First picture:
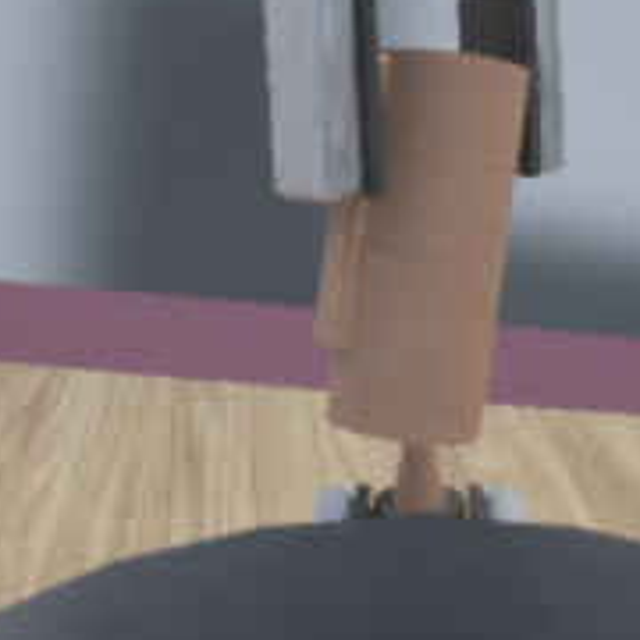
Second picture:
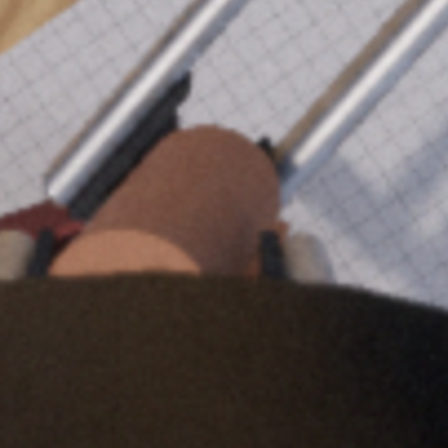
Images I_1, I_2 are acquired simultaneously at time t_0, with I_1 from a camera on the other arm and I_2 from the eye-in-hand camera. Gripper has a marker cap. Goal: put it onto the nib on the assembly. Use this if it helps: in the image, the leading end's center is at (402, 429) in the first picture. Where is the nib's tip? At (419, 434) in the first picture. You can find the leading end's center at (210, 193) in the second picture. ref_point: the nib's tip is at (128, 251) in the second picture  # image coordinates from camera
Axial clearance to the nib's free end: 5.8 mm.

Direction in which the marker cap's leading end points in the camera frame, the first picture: [-0.13, 0.99, 0.08]
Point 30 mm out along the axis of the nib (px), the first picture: (419, 204)
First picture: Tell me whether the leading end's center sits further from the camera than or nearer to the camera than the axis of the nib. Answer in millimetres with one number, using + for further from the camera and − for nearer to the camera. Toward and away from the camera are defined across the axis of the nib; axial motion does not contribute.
-14
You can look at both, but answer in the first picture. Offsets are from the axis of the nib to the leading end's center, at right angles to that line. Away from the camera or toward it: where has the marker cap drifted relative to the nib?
Toward it
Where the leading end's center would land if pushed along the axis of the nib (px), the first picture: (402, 474)
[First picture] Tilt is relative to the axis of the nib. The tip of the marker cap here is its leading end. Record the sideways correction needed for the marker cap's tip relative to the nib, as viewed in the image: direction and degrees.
Right, 8°
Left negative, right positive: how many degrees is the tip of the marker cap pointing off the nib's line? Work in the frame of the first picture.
-8°
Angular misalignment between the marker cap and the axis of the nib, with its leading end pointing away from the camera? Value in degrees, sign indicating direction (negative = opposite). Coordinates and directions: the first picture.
-11
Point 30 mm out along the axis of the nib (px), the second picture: (122, 324)
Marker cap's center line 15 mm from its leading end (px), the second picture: (185, 230)
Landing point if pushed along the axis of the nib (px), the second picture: (208, 183)
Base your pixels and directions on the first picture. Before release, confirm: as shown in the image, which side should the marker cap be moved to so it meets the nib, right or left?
Right
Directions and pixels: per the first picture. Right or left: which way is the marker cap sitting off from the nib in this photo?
left
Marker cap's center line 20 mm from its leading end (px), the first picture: (424, 259)
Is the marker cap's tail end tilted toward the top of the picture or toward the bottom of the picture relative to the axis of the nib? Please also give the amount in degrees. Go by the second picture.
3° down
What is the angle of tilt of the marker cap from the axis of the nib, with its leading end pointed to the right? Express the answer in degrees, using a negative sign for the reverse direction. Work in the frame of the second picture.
+13
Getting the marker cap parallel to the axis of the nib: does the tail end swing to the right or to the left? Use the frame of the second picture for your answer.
Right
